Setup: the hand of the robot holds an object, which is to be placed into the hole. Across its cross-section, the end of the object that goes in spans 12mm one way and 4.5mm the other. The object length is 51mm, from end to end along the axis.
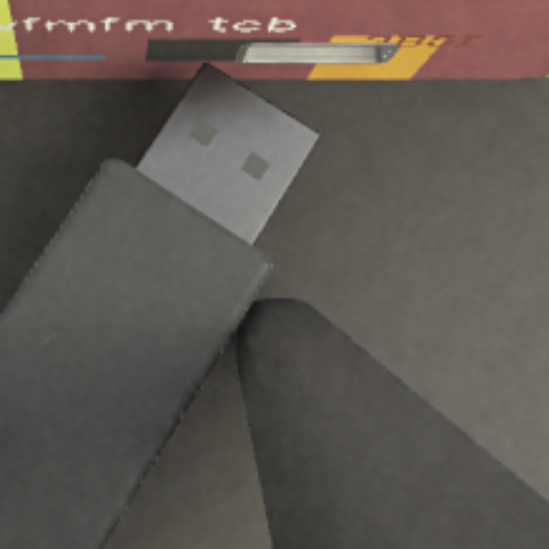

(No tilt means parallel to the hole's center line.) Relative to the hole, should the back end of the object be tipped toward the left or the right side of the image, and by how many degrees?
Toward the right side, 33 degrees

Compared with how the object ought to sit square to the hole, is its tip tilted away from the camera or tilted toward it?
Away from the camera

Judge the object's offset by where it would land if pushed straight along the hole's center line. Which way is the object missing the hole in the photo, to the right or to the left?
It's missing it to the left.

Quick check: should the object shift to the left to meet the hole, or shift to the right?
It should shift to the right.
